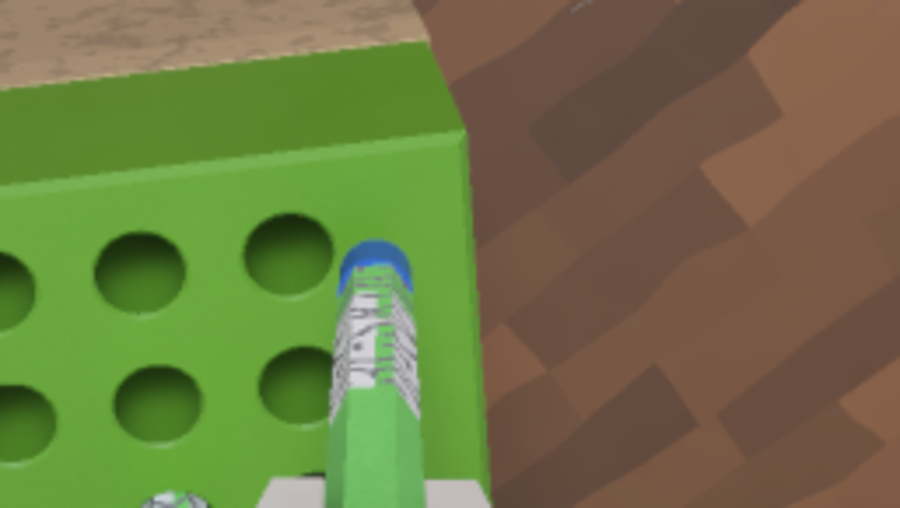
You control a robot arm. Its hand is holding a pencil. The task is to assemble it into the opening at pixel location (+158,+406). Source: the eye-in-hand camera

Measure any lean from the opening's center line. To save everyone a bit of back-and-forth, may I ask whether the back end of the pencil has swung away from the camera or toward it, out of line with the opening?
Toward
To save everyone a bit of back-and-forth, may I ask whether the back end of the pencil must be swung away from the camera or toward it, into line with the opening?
Away
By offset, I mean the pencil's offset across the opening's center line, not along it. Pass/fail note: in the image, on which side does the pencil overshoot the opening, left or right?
Right
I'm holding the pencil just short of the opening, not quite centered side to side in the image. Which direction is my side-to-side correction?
Leftward.
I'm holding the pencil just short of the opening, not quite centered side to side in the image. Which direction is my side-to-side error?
Rightward.
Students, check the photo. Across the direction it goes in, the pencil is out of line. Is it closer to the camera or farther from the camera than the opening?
Closer
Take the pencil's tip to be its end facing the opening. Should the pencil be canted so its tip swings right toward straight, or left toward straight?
Left
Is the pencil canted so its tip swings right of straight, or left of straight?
Right
